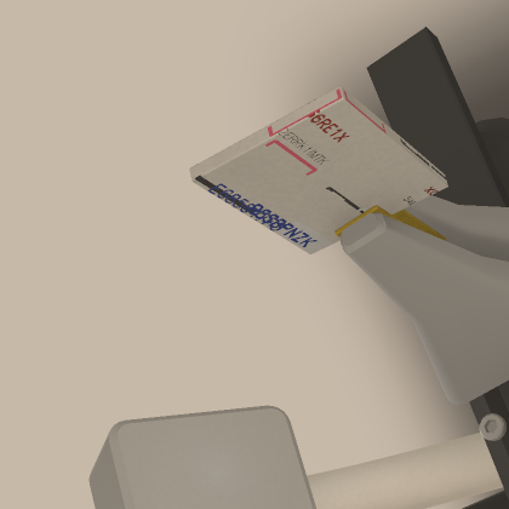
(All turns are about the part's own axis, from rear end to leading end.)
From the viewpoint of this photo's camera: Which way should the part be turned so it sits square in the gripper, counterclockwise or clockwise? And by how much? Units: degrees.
5° counterclockwise
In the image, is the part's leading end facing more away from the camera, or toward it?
Toward
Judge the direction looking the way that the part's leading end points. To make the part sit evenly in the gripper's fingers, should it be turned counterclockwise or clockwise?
Clockwise
